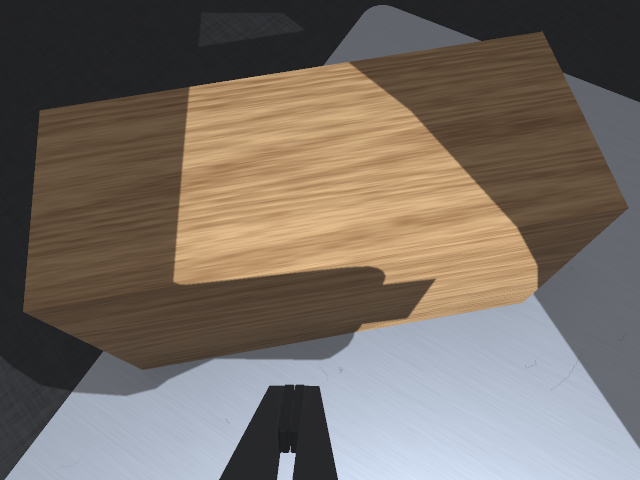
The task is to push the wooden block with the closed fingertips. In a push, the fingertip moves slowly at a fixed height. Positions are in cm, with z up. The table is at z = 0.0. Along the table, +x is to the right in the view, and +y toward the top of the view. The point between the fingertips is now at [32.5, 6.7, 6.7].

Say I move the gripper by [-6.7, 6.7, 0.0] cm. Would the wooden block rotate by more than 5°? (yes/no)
yes

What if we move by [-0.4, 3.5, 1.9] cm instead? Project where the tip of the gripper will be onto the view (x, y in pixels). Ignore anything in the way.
[275, 217]
